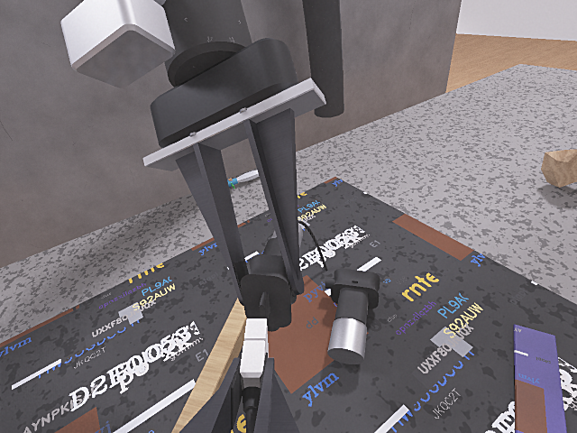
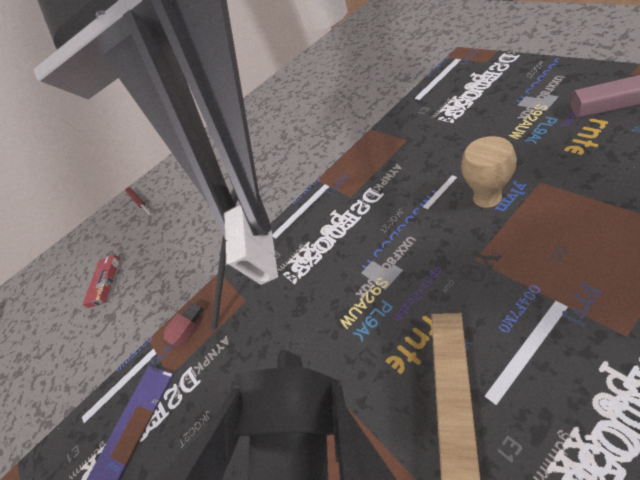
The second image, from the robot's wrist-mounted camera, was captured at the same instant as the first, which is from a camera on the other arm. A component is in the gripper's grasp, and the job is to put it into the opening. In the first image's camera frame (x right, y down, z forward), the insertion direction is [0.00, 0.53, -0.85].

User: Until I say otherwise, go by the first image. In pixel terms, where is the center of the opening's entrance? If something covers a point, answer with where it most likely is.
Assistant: (258, 335)

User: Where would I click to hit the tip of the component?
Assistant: (262, 314)

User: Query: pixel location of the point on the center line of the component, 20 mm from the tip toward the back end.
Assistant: (271, 287)

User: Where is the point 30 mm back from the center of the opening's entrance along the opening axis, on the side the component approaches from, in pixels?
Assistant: (262, 284)

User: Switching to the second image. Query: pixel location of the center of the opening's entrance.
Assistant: (253, 271)

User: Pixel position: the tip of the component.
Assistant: (290, 353)

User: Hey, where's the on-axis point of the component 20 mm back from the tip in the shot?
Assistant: (289, 416)

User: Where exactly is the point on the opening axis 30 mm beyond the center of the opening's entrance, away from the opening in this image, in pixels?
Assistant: (261, 353)

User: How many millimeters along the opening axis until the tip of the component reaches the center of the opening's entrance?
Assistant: 27 mm

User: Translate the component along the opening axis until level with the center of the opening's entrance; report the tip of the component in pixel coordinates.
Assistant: (281, 288)

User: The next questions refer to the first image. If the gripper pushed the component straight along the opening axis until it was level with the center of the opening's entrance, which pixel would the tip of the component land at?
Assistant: (258, 361)

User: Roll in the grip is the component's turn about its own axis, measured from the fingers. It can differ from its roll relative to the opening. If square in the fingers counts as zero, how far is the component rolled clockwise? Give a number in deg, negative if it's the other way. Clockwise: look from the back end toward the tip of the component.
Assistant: -23

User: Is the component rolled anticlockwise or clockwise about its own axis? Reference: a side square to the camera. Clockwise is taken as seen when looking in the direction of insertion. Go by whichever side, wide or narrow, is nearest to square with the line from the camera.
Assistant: Clockwise

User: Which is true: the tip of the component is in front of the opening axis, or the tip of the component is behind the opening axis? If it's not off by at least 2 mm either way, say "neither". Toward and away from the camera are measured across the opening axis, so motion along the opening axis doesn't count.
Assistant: Behind

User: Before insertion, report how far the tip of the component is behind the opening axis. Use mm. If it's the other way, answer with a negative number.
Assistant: 18

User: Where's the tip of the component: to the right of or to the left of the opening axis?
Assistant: Right

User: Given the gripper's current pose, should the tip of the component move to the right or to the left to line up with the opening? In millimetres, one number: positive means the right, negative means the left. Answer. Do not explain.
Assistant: -1

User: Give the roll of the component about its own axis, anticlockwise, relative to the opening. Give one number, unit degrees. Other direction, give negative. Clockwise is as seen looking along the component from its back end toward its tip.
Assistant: -3

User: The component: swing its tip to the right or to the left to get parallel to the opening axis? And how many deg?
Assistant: Right, 10°

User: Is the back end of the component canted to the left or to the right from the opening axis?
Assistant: Right
